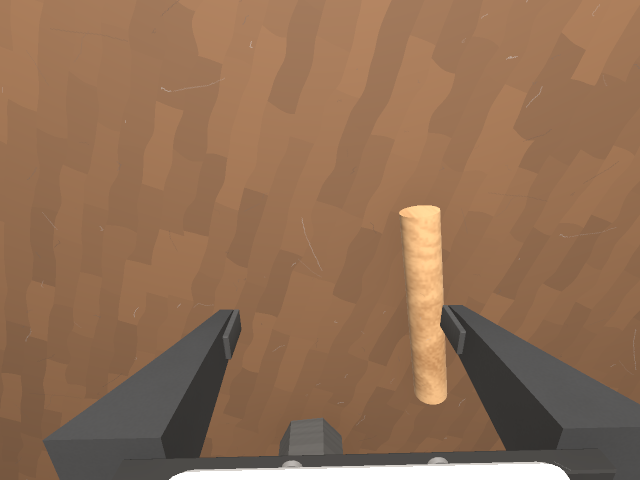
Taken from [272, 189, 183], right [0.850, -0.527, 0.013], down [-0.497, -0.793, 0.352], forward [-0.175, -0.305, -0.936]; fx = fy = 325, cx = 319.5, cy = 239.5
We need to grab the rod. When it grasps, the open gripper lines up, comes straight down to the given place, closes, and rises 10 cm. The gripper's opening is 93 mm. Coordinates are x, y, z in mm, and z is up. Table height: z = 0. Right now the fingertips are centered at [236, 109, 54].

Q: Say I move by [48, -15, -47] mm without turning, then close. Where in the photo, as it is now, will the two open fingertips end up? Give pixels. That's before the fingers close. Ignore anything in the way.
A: [339, 253] and [496, 250]

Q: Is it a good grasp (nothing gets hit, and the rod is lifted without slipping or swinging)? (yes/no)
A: yes
